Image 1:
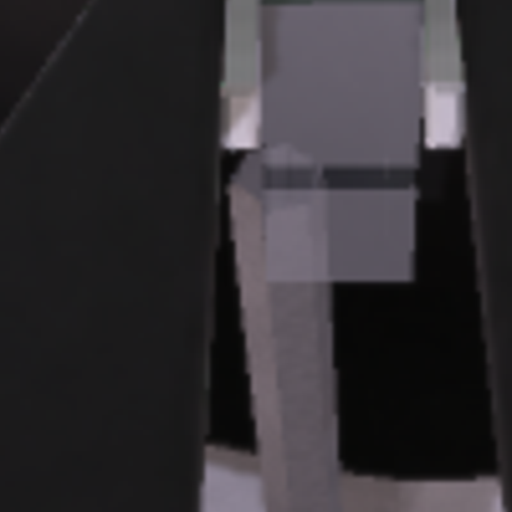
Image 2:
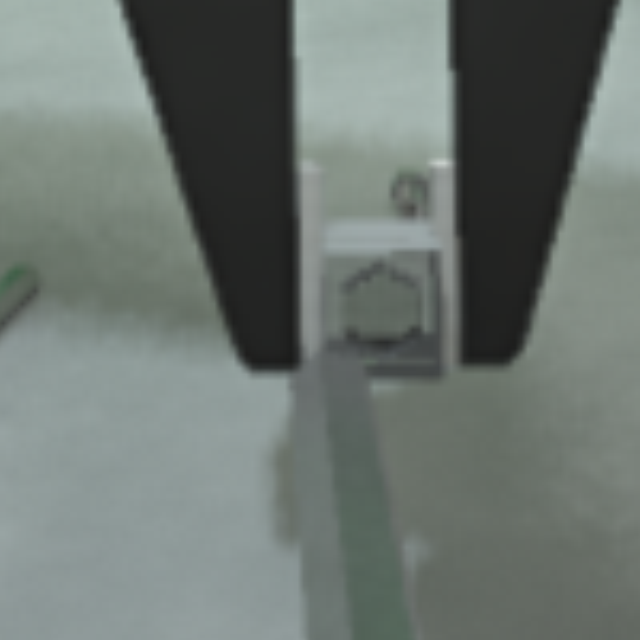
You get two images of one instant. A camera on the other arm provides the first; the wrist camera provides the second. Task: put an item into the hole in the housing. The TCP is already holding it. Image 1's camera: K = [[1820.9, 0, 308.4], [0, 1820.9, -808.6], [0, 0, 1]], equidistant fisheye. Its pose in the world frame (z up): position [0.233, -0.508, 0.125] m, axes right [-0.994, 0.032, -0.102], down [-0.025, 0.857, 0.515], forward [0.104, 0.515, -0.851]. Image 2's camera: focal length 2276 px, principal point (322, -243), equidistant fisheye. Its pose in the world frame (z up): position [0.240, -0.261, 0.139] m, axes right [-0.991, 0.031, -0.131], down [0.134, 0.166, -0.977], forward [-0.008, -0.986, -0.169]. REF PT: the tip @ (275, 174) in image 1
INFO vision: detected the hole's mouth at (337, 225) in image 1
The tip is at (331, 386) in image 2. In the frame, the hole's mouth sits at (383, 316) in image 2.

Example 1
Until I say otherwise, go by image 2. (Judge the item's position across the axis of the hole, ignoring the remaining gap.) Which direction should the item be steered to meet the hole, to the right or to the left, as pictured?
It should be steered to the right.
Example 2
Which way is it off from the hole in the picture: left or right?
Left
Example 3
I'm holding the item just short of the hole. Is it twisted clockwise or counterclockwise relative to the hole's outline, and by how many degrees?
Counterclockwise, 17 degrees.
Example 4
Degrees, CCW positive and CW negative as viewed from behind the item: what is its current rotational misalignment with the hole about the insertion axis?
17°
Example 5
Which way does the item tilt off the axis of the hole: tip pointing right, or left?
Left
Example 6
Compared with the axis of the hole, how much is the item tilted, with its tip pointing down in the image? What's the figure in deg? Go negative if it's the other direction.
-5
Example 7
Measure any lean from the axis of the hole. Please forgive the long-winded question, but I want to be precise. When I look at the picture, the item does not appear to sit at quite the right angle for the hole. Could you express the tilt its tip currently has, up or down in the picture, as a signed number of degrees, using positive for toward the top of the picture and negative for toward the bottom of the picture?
+5°
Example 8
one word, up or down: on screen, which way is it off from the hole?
down
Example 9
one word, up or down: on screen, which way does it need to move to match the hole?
up
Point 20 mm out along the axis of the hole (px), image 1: (335, 415)
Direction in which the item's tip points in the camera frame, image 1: [-0.04, -0.94, -0.35]
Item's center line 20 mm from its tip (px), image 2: (342, 470)
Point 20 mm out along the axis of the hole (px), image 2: (390, 361)
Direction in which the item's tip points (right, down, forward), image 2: [-0.03, 0.01, 1.00]
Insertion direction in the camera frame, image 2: [0.01, 0.11, 0.99]
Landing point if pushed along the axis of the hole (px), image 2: (331, 385)
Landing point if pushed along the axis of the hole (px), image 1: (275, 170)
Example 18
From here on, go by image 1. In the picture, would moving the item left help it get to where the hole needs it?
No
